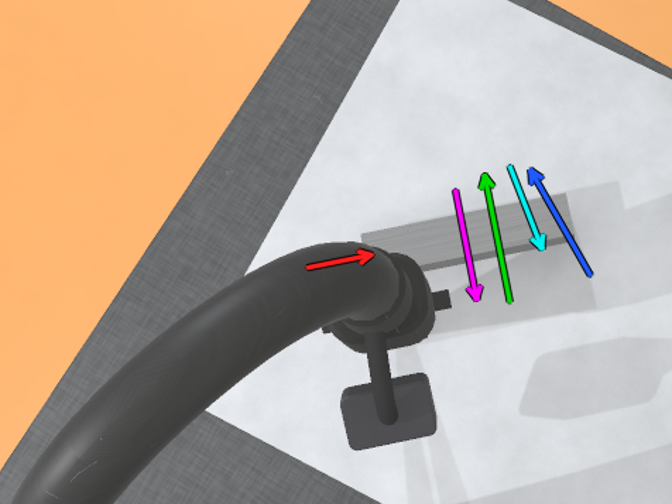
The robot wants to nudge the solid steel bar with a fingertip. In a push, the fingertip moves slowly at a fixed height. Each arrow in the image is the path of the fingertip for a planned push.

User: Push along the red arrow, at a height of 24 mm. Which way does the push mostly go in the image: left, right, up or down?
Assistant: right

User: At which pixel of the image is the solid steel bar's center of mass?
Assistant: (468, 237)

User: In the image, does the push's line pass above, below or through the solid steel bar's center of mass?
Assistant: Through it

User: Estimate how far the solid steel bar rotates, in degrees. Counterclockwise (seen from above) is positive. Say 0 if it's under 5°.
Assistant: 0
